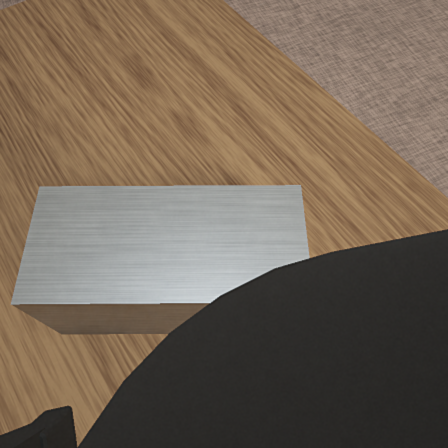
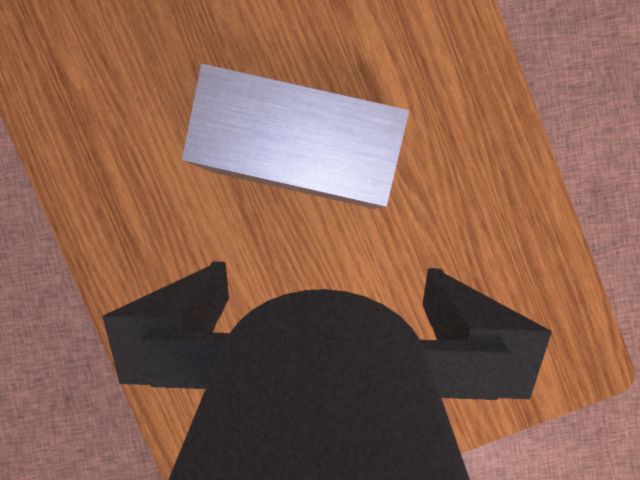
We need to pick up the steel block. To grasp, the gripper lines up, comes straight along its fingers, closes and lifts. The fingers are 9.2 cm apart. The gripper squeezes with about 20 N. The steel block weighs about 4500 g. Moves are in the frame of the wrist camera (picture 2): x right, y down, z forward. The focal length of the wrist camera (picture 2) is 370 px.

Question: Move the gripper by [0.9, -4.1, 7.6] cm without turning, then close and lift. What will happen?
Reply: It slips out of the fingers as they lift.

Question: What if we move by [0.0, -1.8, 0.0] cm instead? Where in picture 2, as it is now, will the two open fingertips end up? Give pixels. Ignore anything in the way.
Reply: [227, 242] and [424, 248]

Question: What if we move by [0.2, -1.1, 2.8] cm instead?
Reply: [244, 254] and [414, 259]
